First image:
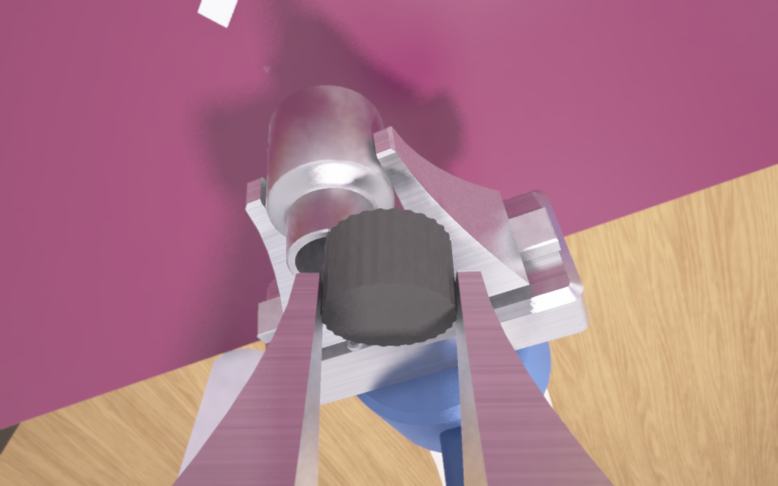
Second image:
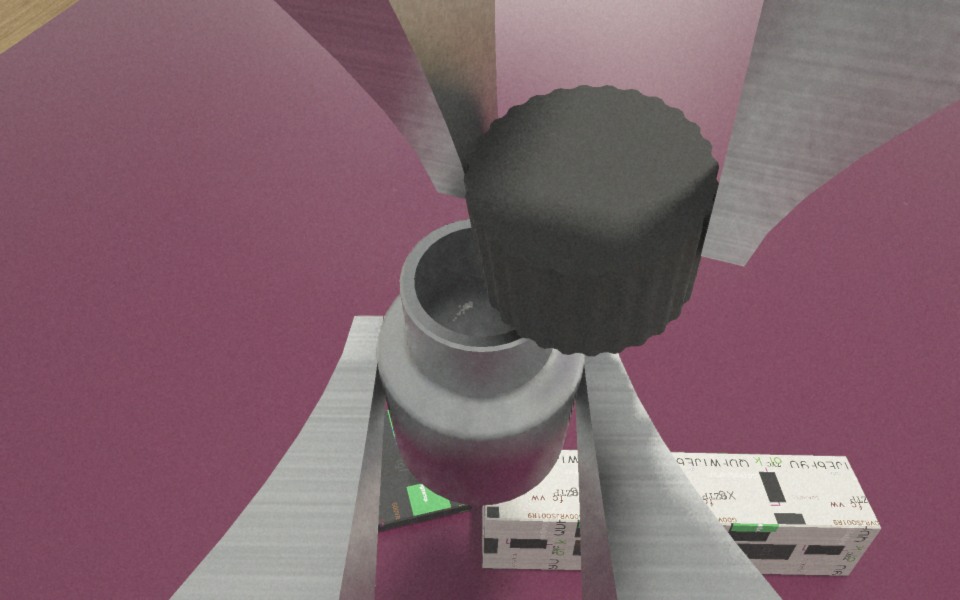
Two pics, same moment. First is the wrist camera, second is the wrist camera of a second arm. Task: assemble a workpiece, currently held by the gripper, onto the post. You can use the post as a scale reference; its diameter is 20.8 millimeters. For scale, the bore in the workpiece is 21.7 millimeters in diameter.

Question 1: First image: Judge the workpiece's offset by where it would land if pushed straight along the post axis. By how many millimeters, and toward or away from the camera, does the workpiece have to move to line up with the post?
5.8 mm away from the camera.

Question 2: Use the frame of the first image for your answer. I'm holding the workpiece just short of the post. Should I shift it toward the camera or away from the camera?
I should shift it away from the camera.

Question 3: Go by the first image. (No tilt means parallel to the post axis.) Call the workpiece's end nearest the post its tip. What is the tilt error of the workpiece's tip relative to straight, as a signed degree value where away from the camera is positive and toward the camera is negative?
-4°

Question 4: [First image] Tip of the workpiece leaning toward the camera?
Yes

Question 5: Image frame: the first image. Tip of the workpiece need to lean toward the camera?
No

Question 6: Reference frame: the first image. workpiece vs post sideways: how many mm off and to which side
11.8 mm, right

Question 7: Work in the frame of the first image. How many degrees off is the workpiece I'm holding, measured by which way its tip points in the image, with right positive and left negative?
6°
